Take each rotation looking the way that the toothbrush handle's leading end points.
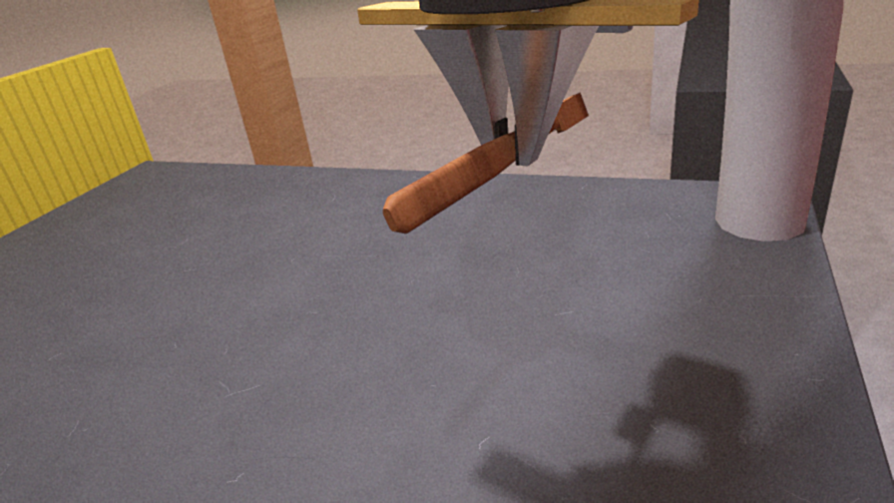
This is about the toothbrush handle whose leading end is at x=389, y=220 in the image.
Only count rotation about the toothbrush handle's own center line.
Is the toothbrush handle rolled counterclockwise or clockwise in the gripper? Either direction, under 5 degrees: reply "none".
Clockwise
